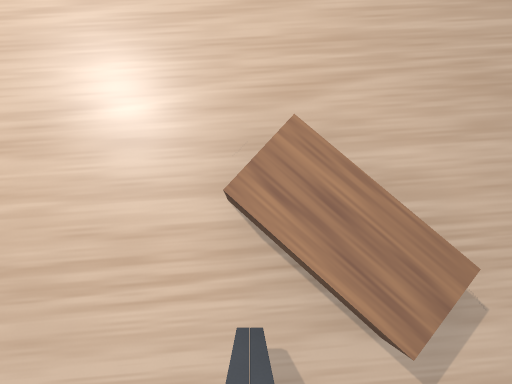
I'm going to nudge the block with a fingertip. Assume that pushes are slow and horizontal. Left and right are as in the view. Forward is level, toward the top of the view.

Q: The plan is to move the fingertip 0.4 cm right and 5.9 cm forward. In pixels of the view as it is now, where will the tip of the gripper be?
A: [259, 194]

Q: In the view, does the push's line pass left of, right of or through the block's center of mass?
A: Left of it

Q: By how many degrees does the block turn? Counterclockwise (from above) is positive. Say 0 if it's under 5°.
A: -18
